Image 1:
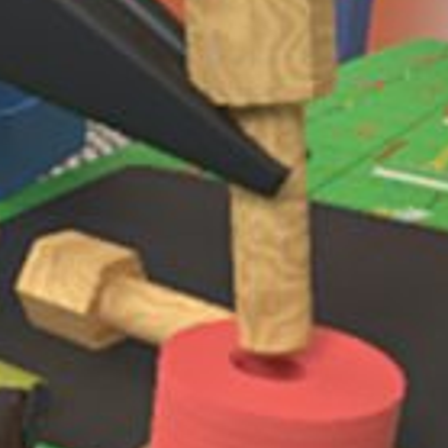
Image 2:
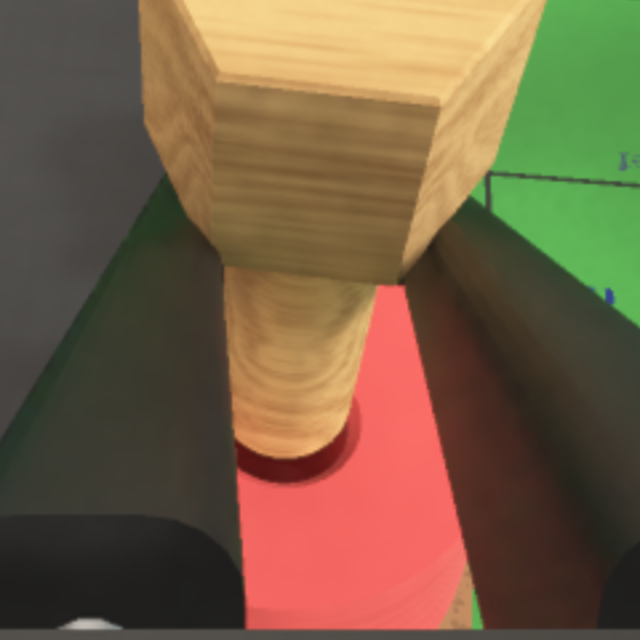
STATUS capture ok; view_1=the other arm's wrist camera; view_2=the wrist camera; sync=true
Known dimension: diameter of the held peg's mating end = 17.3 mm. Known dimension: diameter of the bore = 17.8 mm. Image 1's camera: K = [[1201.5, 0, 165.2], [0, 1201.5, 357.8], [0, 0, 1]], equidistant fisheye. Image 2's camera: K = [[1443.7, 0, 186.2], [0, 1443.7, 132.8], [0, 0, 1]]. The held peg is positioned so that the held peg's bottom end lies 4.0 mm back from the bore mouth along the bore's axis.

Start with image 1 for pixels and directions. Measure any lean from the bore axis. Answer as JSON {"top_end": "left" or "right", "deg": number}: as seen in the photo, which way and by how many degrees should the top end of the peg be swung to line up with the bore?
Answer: {"top_end": "right", "deg": 10}

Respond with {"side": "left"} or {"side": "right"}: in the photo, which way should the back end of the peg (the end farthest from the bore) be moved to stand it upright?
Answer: {"side": "right"}

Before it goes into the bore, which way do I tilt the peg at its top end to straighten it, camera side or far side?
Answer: Camera side

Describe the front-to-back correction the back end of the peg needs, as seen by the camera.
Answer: Leaning toward the camera

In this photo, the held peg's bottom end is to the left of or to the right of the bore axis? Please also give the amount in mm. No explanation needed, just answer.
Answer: Right, 0.1 mm

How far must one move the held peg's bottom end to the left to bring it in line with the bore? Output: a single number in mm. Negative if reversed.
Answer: 0.1
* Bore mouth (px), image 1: [272, 362]
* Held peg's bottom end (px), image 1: [275, 347]
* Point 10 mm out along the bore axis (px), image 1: [278, 323]
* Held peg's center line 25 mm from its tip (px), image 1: [271, 244]
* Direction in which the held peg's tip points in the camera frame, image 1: [0.06, 0.94, 0.33]
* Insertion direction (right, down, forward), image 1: [-0.10, 0.91, 0.40]
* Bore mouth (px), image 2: [281, 416]
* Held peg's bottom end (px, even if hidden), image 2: [282, 399]
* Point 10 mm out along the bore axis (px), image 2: [286, 373]
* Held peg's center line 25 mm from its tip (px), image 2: [294, 311]
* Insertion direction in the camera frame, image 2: [-0.02, 0.69, 0.72]
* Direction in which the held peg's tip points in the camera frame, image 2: [0.00, 0.56, 0.83]
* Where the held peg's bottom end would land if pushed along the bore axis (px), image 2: [280, 416]
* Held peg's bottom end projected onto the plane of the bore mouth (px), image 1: [272, 362]
